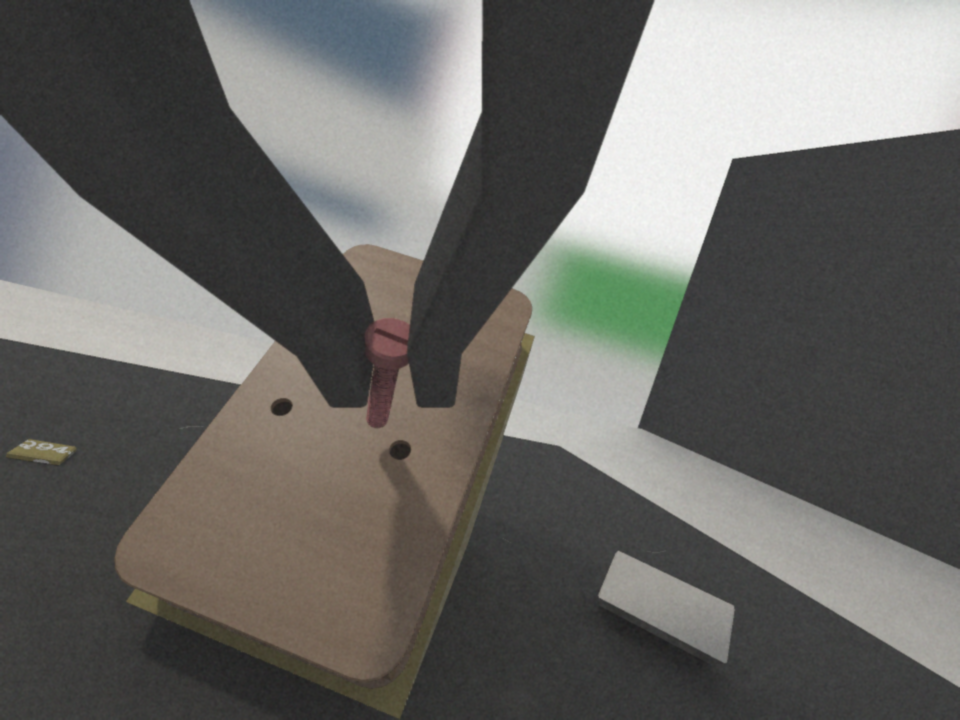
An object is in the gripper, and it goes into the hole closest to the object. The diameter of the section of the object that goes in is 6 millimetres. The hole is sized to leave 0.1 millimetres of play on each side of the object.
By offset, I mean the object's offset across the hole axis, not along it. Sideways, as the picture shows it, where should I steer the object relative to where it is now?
Further right

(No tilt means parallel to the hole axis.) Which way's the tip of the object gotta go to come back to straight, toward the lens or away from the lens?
Toward

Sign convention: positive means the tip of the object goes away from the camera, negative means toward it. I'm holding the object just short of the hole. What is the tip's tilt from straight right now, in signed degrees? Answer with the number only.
2

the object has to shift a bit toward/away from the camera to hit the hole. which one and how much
toward, 5.7 mm

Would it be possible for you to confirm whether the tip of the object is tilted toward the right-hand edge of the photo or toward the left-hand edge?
It is tilted toward the left-hand edge.

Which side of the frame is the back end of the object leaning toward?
Right

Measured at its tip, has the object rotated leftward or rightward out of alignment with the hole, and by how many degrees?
Leftward, 8°
